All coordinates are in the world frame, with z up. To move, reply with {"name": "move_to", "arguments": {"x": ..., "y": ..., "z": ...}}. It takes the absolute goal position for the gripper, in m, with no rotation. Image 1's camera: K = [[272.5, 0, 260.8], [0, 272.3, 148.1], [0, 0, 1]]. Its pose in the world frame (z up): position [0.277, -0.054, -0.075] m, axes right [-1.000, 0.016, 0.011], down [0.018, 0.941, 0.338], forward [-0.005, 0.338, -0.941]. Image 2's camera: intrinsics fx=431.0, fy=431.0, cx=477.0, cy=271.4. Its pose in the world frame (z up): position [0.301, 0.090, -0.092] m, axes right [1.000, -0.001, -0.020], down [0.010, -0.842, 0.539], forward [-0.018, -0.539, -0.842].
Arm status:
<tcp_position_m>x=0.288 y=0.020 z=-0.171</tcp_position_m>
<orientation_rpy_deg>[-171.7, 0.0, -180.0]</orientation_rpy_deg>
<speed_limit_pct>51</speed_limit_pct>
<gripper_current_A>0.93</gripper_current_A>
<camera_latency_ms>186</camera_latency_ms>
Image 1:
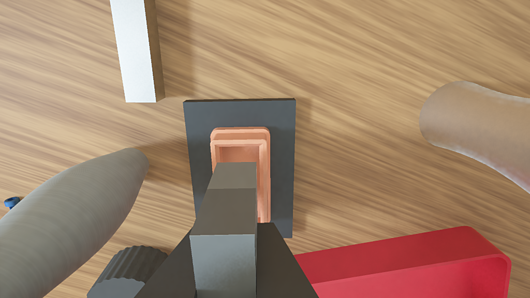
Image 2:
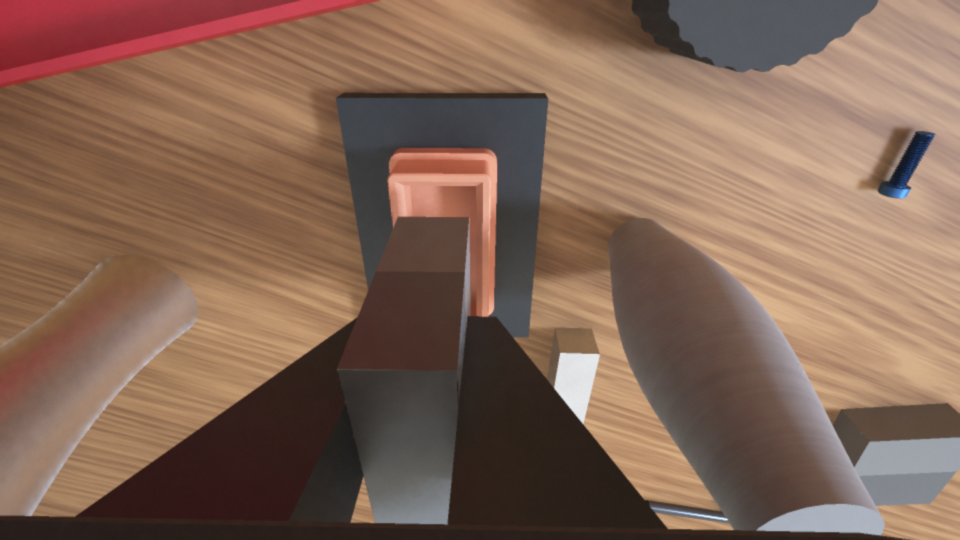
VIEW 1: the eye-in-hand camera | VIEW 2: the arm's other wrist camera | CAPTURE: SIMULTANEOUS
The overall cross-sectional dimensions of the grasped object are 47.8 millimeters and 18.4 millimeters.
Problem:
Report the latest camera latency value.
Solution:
186 ms
